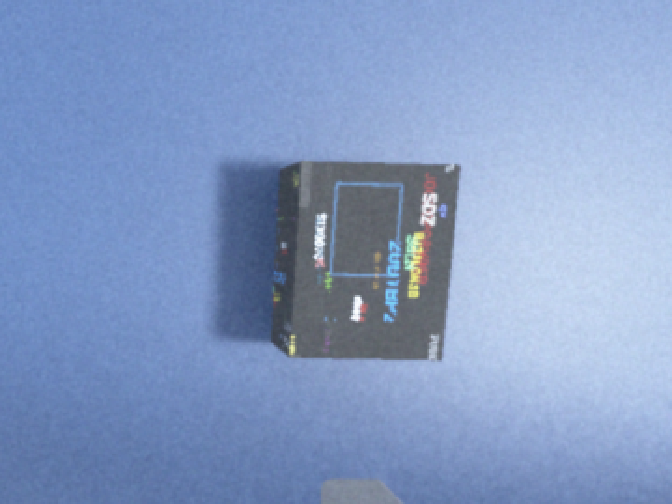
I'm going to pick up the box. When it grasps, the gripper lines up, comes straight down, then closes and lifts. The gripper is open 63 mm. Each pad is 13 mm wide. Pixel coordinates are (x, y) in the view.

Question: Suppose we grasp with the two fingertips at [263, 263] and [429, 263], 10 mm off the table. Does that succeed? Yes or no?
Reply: Yes
